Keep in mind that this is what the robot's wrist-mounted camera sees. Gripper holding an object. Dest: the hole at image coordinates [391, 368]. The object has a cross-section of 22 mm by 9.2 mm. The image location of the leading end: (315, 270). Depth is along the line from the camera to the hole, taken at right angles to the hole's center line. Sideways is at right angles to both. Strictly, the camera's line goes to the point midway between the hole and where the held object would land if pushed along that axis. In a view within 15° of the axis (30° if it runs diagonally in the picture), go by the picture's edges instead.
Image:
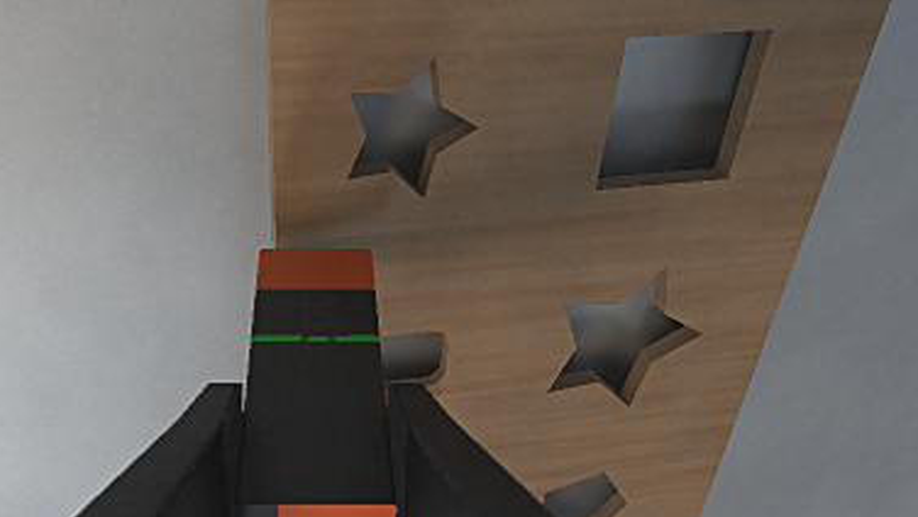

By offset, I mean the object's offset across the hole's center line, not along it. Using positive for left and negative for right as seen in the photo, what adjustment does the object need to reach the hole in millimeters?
-6 mm

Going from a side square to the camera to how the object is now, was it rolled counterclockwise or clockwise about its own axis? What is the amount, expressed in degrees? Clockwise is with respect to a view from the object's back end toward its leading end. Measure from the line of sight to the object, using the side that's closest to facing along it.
0°

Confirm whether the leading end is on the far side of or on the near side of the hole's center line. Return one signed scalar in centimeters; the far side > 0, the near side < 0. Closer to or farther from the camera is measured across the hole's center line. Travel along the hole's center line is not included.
-3.8

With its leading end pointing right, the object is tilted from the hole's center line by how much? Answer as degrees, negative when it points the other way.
10

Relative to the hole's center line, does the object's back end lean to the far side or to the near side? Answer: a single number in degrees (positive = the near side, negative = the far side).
4

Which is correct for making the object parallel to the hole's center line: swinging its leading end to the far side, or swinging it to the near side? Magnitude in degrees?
Near side, 4°
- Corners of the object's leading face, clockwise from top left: (258, 249), (371, 249), (370, 290), (260, 290)
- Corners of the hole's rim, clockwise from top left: (332, 347), (452, 334), (446, 388), (331, 402)
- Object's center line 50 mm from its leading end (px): (315, 425)
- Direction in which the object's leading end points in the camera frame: [0.00, -0.64, 0.77]
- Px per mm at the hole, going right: 4.4

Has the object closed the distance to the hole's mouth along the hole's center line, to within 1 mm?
No
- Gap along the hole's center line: 1.0 cm
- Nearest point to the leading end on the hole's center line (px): (402, 394)
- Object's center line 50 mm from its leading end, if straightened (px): (377, 423)
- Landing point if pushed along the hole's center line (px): (305, 246)
